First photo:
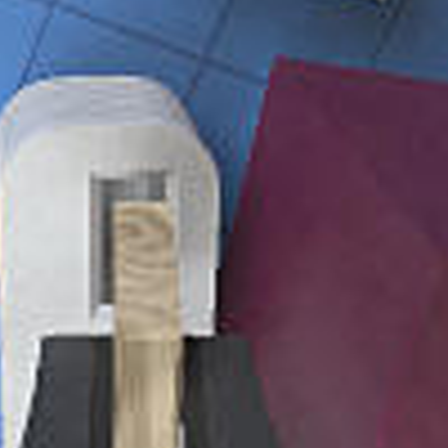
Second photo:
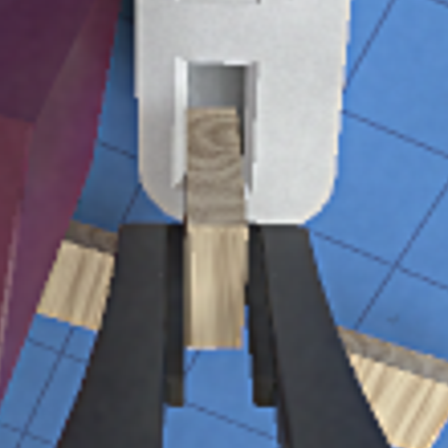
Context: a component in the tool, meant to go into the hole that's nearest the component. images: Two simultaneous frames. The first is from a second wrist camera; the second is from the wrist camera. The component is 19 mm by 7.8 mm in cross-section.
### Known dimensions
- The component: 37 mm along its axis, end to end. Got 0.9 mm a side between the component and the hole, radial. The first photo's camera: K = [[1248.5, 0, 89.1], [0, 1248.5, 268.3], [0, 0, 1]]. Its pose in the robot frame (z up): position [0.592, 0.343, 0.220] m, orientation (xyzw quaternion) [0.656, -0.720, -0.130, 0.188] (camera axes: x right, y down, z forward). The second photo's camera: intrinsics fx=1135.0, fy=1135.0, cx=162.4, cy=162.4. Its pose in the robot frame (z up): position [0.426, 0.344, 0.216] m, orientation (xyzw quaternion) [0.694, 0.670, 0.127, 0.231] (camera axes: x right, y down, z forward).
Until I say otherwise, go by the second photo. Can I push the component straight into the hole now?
Not yet. Tilt the component's rear end 6° to the left and 3° away from the viewer, pivoting on its tip. Shift the component 1.9 mm toward the viewer. Then guide it straight in.
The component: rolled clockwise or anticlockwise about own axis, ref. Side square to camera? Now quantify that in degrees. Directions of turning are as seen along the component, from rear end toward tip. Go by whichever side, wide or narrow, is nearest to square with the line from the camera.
4° clockwise
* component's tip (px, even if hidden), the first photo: (141, 258)
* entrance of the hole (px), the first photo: (133, 247)
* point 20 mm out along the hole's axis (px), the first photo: (153, 309)
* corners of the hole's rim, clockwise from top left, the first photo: (102, 184), (167, 181), (163, 308), (101, 310)
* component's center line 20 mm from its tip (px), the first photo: (144, 329)
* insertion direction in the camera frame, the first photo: [-0.10, -0.43, 0.90]
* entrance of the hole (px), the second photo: (214, 126)
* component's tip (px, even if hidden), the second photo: (209, 160)
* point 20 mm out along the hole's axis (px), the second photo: (201, 189)
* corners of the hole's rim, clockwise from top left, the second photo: (186, 66), (246, 70), (241, 183), (184, 179)
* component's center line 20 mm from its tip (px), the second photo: (212, 225)
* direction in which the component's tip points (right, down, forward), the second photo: [0.02, -0.47, 0.88]
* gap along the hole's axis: 7.9 mm
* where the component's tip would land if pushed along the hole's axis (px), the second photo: (214, 136)
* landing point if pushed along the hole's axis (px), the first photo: (133, 236)
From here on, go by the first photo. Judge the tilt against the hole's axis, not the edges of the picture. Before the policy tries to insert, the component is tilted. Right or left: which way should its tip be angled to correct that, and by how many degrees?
Left, 7 degrees
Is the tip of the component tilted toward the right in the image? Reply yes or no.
yes
